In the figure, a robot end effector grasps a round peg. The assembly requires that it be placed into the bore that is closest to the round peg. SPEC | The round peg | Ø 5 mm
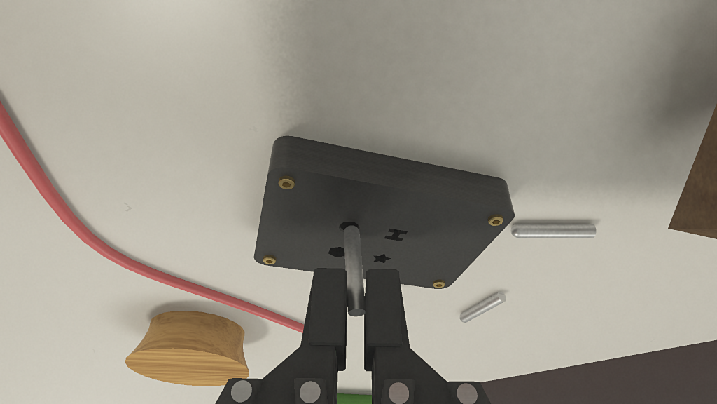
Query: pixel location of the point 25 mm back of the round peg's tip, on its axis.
(356, 300)
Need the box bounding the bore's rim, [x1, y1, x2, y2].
[340, 222, 358, 232]
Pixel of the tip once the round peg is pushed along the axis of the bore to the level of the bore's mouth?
(351, 226)
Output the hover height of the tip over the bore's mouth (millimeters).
0.2 mm
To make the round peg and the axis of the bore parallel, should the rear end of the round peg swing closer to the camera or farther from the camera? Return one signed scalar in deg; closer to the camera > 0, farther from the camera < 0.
0
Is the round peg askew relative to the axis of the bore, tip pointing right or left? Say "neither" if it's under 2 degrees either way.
Left
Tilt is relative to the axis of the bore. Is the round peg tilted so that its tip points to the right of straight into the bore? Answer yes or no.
no
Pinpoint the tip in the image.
(351, 226)
